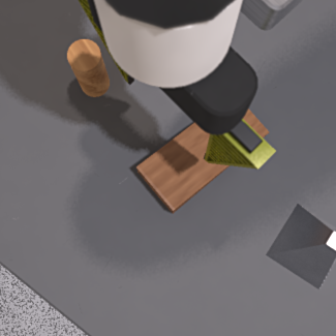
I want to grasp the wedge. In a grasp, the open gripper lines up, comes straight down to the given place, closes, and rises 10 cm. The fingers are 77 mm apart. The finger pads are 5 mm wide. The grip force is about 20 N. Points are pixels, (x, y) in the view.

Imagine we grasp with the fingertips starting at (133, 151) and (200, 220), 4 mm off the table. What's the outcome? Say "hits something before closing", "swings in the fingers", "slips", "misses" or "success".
success
